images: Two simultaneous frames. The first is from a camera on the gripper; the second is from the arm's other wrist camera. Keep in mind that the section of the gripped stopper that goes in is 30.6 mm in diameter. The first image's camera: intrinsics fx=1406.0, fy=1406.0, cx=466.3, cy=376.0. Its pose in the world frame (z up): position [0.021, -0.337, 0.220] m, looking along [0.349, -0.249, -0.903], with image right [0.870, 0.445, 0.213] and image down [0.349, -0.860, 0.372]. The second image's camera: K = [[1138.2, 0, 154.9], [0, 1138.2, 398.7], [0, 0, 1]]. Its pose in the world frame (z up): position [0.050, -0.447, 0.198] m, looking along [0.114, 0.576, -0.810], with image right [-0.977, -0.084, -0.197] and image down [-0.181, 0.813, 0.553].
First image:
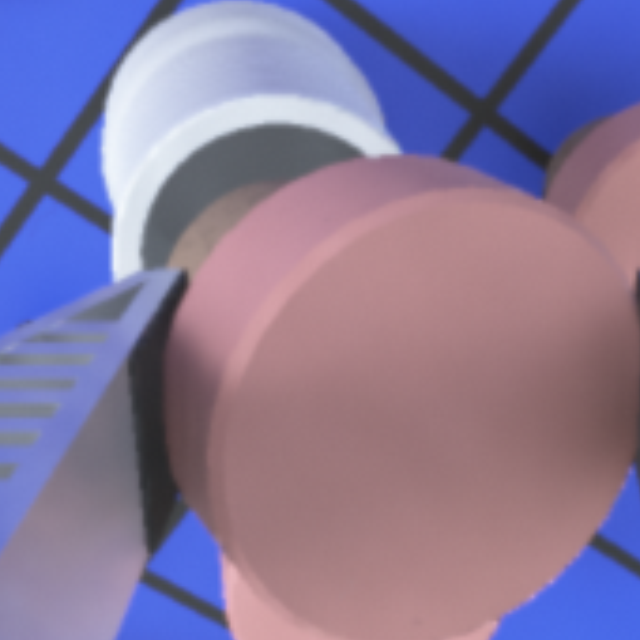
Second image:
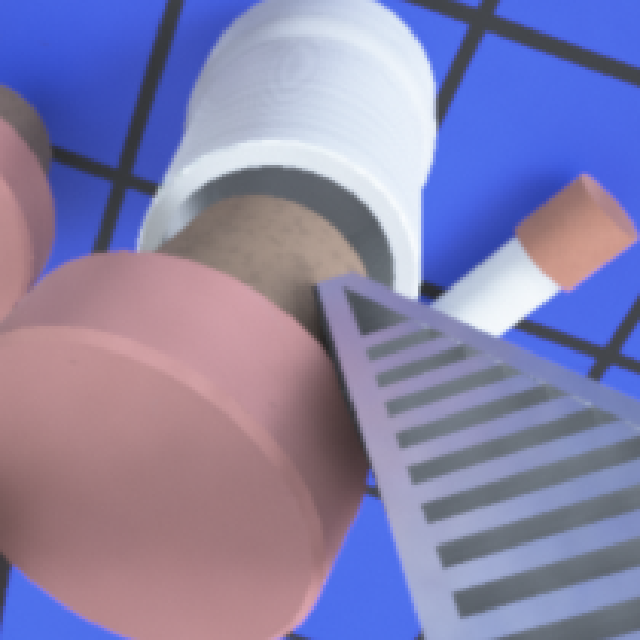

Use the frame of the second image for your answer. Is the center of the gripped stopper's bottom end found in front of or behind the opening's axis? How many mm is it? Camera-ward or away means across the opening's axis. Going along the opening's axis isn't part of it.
in front, 2 mm
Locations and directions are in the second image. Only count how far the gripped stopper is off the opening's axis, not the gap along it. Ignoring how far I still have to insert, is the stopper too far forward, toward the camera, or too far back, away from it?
It's too far forward.
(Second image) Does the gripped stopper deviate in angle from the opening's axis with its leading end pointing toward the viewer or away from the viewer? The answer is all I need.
toward
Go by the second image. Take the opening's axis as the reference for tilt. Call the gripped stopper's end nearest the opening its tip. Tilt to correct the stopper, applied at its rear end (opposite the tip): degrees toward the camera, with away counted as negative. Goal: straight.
8°
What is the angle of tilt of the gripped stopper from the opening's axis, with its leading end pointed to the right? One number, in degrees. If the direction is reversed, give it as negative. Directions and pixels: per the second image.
13
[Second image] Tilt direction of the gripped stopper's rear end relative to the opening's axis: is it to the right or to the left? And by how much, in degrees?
left, 13 deg
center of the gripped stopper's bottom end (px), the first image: (275, 293)
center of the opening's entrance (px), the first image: (279, 257)
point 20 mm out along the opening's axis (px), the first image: (297, 315)
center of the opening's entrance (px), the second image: (274, 276)
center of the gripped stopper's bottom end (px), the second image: (271, 287)
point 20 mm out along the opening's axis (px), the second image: (255, 355)
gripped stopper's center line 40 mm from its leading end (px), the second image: (129, 494)
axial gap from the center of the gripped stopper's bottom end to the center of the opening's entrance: 7 mm
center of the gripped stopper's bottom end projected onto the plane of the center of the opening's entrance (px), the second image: (277, 261)
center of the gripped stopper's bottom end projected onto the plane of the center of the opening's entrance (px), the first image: (270, 274)
